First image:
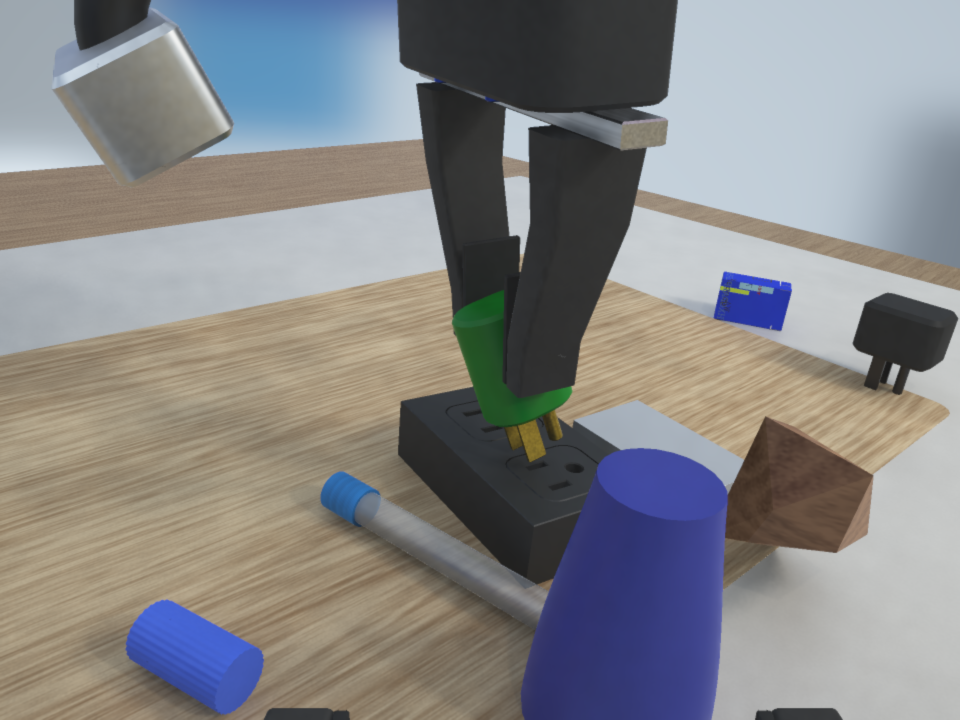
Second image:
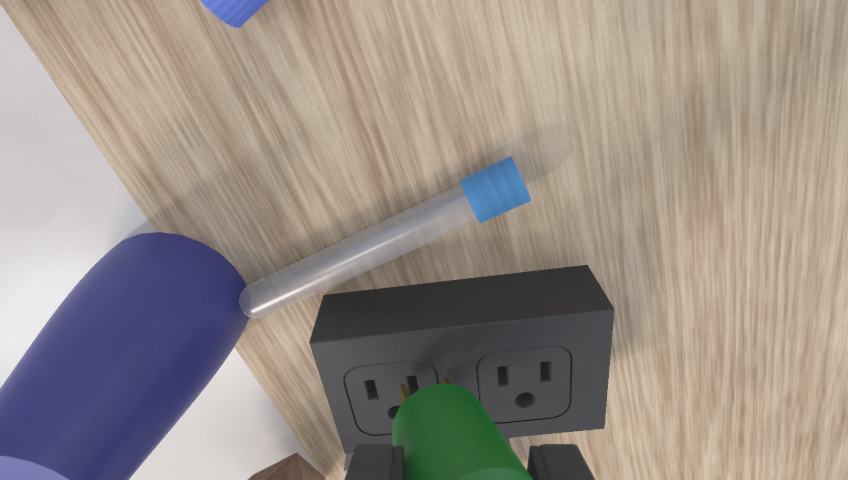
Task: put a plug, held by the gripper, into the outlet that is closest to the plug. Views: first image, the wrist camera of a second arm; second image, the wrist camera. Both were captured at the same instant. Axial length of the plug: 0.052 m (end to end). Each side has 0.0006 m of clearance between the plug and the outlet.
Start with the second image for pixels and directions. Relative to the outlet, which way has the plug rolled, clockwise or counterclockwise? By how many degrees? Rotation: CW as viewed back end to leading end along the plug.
7° clockwise

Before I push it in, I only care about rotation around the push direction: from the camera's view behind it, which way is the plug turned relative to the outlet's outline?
Clockwise

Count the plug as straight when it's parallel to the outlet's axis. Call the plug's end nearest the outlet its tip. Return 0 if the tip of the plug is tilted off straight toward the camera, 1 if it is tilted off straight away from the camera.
1

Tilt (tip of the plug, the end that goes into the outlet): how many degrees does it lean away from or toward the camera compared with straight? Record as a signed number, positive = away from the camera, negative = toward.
19°

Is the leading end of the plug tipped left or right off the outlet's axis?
Left

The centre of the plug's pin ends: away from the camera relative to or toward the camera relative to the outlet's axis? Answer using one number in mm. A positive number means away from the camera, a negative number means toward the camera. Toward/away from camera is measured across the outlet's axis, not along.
-3.1

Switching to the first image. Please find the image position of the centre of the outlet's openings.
[560, 471]

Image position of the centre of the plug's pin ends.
[541, 445]

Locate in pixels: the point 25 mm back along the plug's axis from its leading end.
[520, 379]

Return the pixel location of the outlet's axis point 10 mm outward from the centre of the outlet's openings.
[564, 445]

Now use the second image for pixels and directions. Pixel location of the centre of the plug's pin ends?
[424, 406]

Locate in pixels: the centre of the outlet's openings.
[395, 399]

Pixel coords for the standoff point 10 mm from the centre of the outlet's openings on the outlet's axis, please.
[393, 427]

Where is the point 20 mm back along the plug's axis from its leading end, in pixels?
[442, 446]

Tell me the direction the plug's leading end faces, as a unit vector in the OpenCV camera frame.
[-0.23, -0.16, 0.96]

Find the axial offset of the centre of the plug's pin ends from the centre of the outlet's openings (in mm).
5.2

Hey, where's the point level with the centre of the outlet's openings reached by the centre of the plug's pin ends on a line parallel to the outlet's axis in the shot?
[424, 393]

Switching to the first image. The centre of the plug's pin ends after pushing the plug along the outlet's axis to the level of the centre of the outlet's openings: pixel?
[539, 458]

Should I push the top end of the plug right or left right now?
Right

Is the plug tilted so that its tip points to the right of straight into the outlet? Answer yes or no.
yes
